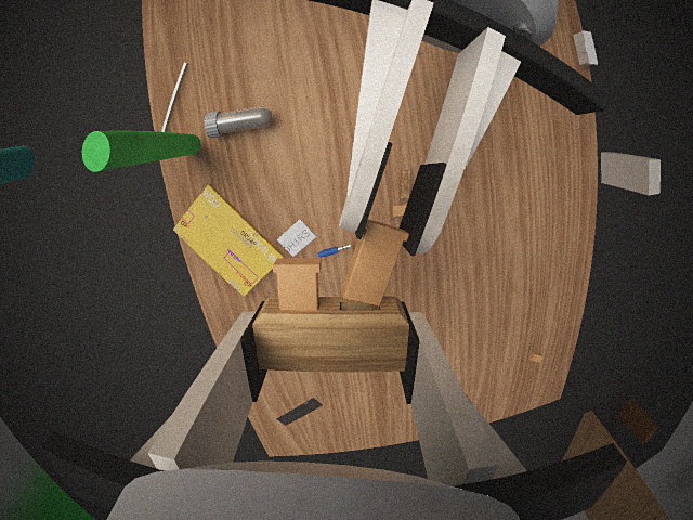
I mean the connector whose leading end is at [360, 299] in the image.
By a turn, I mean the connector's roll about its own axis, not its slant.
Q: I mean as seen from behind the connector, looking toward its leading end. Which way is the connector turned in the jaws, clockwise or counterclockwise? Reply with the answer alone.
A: counterclockwise
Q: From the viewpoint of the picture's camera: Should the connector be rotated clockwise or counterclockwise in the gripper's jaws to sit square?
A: clockwise
